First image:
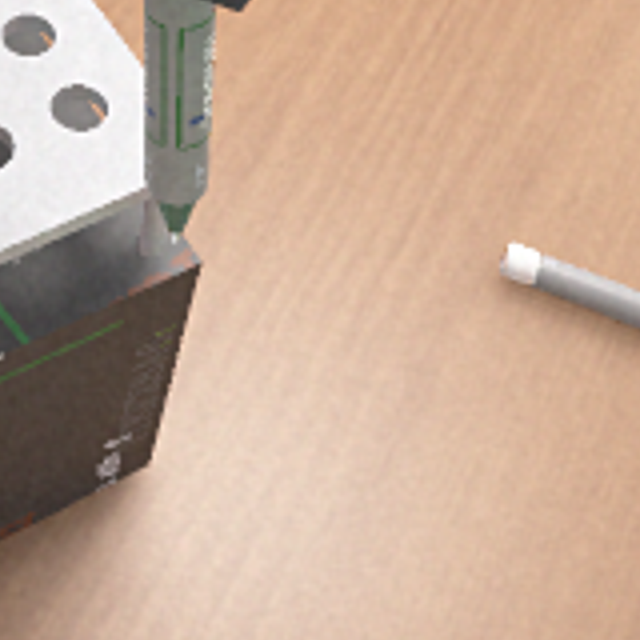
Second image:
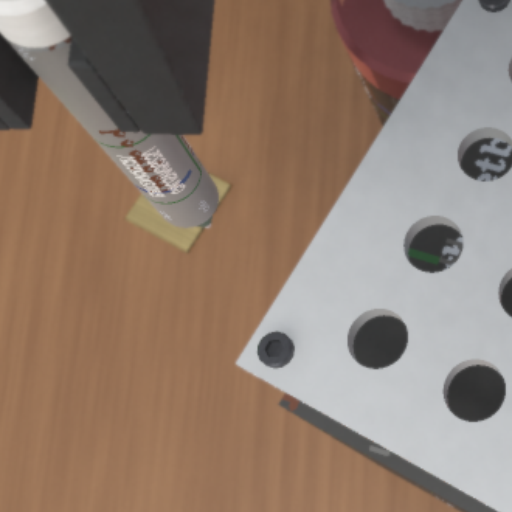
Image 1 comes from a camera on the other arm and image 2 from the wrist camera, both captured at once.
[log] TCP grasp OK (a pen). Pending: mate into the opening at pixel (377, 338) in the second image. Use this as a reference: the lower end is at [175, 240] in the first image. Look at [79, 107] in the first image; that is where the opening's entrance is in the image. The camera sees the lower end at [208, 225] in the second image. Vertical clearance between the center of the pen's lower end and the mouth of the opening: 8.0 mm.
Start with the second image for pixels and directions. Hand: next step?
Tilt the pen's top 8° left and 3° up in the image, pivoting on its lower end. Shift the pen 30 mm right and 19 mm down in the image. Then slide it straight in.
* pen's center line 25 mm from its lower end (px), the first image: [177, 141]
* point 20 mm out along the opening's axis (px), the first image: [85, 41]
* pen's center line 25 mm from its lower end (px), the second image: [174, 180]
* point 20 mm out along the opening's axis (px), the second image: [352, 309]
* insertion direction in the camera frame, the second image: [0.07, 0.33, 0.94]
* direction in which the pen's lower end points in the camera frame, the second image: [-0.07, 0.28, 0.96]
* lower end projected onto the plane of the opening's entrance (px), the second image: [223, 239]
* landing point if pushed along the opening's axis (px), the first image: [170, 264]
